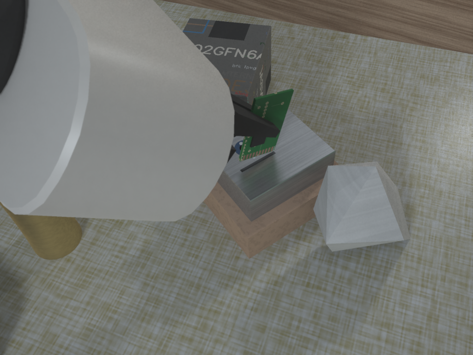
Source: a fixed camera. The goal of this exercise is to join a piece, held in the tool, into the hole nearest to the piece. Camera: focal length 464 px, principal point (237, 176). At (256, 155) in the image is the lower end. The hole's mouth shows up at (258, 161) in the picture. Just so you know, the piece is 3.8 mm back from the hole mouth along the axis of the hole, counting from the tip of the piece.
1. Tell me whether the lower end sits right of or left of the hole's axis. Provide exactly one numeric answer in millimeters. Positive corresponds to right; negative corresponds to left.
-0.7

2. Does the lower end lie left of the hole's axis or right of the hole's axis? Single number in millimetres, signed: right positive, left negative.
-0.7

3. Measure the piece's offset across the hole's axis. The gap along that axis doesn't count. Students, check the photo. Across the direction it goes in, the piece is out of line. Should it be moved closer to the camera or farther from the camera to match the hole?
Closer

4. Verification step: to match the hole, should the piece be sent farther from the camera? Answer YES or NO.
NO

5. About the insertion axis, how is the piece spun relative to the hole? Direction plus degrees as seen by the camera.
CW 3.4°

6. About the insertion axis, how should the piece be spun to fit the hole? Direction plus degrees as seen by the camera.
CCW 3.4°

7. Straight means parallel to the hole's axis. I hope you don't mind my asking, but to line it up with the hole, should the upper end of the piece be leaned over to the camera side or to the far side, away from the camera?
Camera side

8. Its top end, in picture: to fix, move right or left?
left

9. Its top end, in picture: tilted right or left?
right

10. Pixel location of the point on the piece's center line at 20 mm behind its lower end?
(264, 127)

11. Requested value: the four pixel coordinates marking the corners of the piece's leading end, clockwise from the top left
(238, 159), (272, 148), (274, 150), (239, 161)

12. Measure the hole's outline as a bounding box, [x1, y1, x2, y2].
[239, 151, 275, 172]

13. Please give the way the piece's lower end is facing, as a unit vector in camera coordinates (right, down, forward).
[-0.17, 0.66, 0.73]

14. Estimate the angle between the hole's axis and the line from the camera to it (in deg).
40.3

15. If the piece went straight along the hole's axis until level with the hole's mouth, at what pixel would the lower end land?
(256, 159)

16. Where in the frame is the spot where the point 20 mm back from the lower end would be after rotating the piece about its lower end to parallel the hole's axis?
(255, 128)
